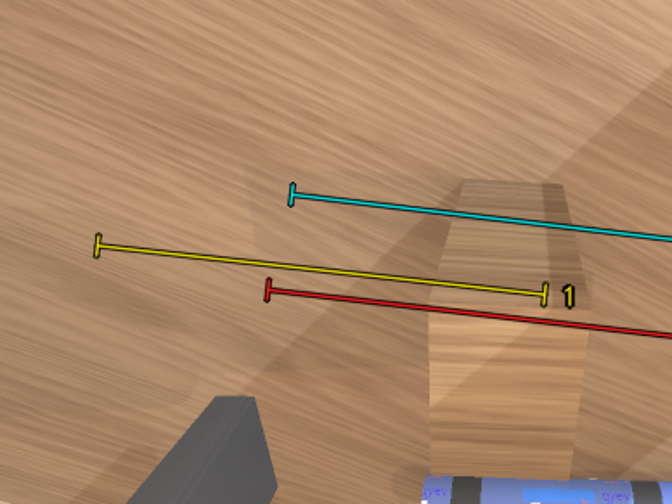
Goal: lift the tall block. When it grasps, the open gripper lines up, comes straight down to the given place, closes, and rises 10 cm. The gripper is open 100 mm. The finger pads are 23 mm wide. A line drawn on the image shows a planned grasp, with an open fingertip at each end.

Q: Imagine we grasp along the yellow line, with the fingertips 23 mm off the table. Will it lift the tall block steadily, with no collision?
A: No.
